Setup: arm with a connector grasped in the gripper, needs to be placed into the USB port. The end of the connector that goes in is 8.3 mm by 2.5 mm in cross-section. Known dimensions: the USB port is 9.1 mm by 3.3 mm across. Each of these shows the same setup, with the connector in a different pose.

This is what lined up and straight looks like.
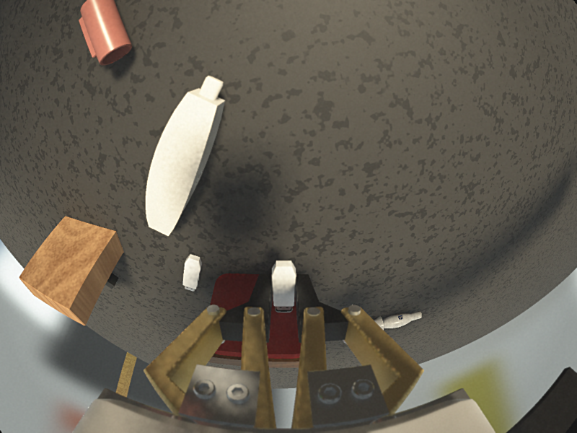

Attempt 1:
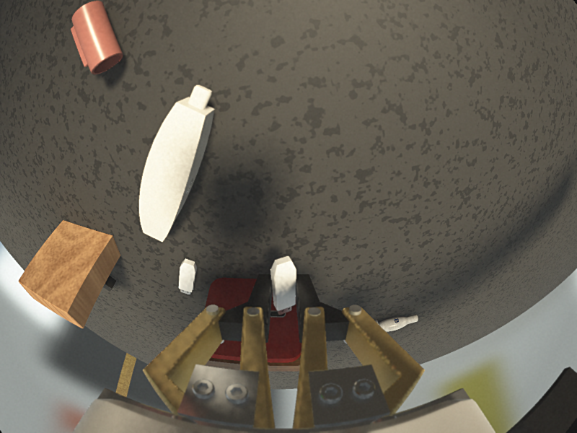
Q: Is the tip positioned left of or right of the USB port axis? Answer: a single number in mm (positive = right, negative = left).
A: 4.5

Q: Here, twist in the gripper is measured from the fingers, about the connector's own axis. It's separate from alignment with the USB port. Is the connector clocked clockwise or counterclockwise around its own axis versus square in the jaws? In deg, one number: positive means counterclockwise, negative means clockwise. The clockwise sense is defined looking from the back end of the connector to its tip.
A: 24

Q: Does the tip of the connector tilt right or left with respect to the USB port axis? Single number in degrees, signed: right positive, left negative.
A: 1

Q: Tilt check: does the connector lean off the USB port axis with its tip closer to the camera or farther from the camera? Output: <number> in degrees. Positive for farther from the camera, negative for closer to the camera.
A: -5
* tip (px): [284, 311]
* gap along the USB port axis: 4.1 mm

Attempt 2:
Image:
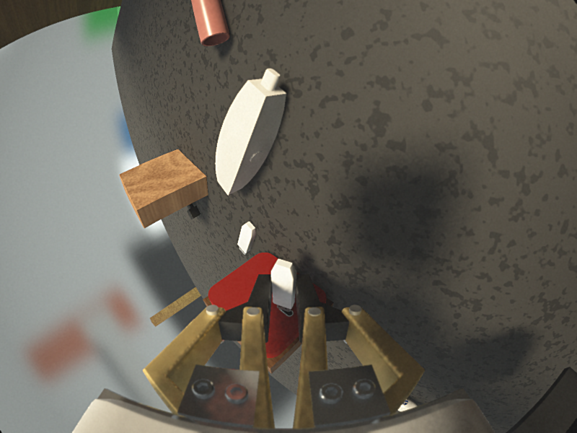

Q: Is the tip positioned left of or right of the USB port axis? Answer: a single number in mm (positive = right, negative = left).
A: -1.1

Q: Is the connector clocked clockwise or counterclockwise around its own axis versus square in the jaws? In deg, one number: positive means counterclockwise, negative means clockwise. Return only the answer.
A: -22

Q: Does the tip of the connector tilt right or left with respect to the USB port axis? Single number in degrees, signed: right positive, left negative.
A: 0

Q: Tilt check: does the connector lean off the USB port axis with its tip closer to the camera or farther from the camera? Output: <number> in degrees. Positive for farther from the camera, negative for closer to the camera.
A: 0
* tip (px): [283, 308]
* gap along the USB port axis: 0.2 mm

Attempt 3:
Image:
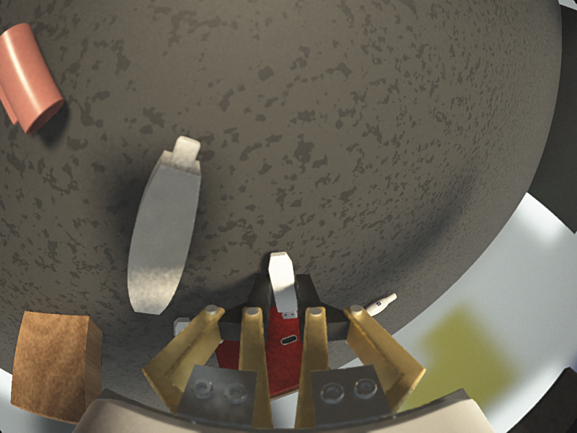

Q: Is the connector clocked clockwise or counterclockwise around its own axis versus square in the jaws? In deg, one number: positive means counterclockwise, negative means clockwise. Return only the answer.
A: -1

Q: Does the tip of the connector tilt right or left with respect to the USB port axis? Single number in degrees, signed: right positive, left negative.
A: 9

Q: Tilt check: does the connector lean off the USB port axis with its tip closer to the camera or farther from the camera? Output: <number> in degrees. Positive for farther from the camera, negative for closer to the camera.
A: -17
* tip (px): [289, 317]
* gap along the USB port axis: 17.9 mm

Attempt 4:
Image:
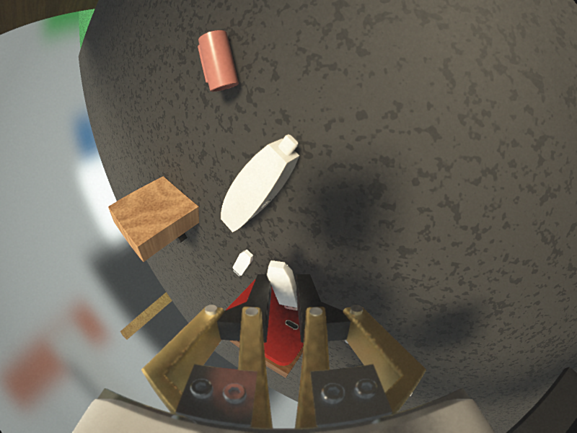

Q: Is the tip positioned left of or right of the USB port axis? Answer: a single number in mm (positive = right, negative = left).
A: -2.5

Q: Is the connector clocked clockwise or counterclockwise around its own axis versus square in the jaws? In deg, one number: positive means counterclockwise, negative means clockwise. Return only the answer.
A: -18

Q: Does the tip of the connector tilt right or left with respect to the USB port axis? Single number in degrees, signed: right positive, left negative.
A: 14

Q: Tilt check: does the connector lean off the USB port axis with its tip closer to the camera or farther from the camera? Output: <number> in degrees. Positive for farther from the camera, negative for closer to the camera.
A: 4
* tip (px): [291, 307]
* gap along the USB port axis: 29.8 mm
